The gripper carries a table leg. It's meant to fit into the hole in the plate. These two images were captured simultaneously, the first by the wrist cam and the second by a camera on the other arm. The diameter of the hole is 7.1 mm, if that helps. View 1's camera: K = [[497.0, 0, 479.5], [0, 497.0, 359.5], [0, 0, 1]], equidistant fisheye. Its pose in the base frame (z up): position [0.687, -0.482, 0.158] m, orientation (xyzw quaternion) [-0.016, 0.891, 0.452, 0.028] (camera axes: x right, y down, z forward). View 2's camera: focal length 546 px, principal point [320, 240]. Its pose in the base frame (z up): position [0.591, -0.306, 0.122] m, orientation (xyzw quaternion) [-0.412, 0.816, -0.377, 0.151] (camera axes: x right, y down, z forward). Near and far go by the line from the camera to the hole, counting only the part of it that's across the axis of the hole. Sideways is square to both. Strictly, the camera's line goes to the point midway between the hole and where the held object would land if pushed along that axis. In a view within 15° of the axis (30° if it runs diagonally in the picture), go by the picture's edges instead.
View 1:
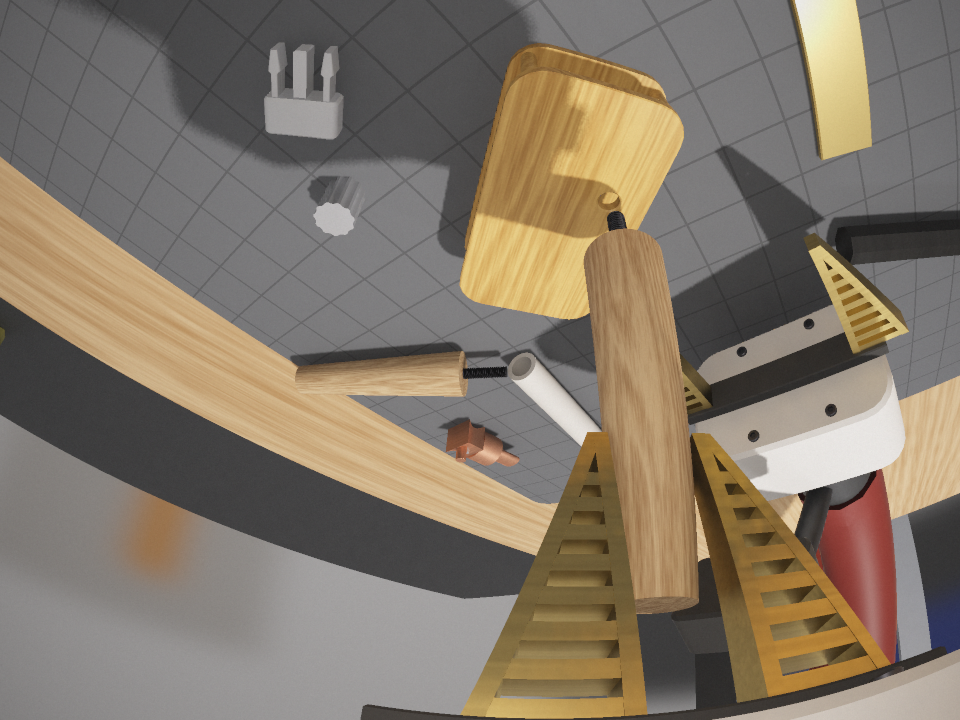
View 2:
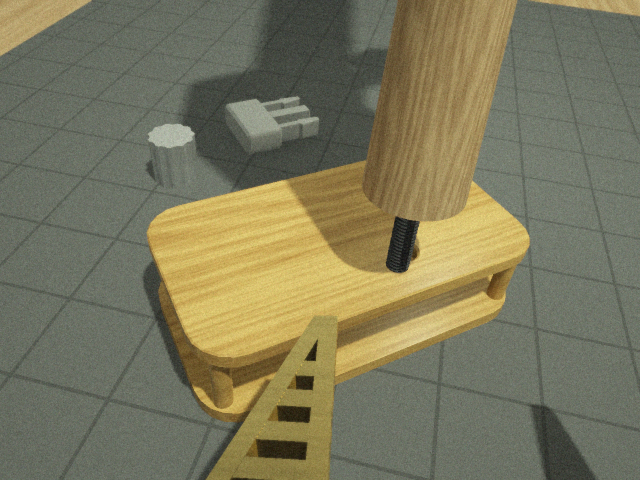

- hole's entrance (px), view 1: [609, 202]
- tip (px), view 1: [615, 217]
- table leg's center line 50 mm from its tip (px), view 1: [633, 329]
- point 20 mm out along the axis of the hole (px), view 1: [617, 242]
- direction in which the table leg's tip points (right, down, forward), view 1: [0.10, -0.77, 0.63]
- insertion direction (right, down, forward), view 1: [0.06, -0.81, 0.59]
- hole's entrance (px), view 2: [404, 250]
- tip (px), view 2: [397, 265]
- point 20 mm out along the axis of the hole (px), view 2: [418, 188]
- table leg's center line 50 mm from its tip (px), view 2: [440, 71]
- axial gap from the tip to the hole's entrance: 0.3 mm
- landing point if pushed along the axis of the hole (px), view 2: [396, 266]
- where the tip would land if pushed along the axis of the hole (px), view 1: [615, 217]
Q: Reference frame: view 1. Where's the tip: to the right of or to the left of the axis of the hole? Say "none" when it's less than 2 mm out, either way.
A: none
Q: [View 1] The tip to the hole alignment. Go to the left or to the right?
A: left
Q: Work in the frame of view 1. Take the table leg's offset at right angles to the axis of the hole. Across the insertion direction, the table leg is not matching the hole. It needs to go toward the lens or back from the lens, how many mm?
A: Toward the lens, 6.5 mm.
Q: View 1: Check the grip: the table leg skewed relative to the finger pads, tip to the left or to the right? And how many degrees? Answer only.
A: right, 2°
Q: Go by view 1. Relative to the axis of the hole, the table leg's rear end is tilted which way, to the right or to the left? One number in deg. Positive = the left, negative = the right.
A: 1
